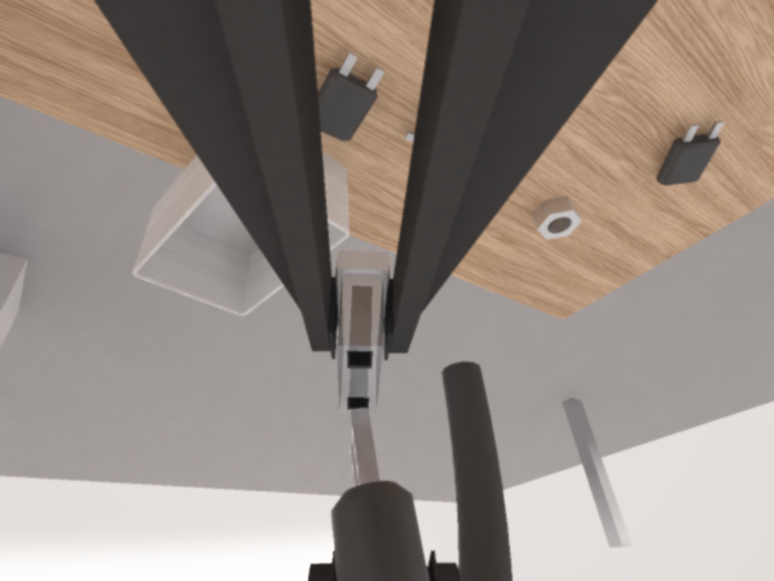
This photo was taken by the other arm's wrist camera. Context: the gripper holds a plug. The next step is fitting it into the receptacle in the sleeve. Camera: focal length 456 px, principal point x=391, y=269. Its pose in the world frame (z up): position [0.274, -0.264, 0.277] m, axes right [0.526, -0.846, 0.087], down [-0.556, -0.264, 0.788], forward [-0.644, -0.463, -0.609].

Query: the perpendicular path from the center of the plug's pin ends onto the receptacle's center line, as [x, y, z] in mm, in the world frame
[14.6, 8.0, -0.4]
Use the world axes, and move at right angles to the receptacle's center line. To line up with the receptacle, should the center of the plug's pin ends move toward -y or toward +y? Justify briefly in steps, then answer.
Move to the right ≈ -0.3 mm, along [0.47, -0.88, 0.08]
Move away from the viewer ≈ -16.7 mm, along [-0.88, -0.47, 0.02]
y: -0.3 × -0.88 + -16.7 × -0.47 = 8.1 mm
Answer: +y
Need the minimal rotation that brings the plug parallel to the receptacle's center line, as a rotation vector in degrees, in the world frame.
[-8, -5, 0]
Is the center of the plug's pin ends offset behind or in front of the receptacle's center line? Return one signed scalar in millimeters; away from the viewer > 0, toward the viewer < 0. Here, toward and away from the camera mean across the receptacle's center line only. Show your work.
Tip at x=358, y=431, receptacle at x=358, y=383
Gap along the axis ≈ 4.7 mm
Pushed straight in, it lands at x=358, y=412
Its miss has a component of 29.2 px away from the viewer
Scale that way ≈ 1.75 px/mm
Offset = 29.2 / 1.75 = 16.7 mm
Answer: 16.7
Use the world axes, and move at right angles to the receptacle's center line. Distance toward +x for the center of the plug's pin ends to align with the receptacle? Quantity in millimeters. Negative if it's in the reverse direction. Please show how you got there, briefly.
Move to the right ≈ -0.3 mm, along [0.47, -0.88, 0.08]
Move away from the viewer ≈ -16.7 mm, along [-0.88, -0.47, 0.02]
x: -0.3 × 0.47 + -16.7 × -0.88 = 14.6 mm
Answer: 14.6
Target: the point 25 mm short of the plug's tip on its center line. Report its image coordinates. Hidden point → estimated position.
x=374, y=548
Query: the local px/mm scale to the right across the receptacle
4.5
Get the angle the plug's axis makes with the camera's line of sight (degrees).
70 degrees
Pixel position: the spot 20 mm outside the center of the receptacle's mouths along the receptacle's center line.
x=355, y=479
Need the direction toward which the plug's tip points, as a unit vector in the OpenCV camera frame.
[-0.18, -0.76, 0.62]
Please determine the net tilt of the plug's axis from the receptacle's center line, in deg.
10 degrees
